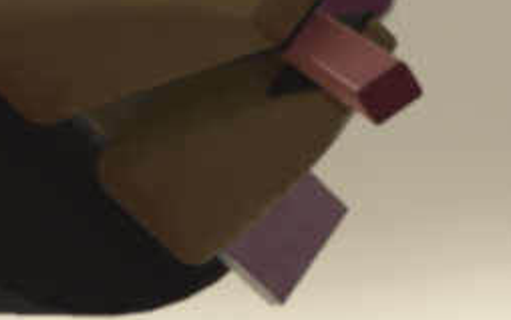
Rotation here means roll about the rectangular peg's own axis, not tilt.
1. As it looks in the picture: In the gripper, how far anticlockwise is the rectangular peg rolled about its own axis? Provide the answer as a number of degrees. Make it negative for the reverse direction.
-12
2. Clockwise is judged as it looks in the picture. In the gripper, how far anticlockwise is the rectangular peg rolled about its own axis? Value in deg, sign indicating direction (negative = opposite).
-12
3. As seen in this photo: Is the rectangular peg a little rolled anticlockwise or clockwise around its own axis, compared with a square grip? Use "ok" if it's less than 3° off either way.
Clockwise
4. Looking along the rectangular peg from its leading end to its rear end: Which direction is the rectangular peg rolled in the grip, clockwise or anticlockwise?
Clockwise
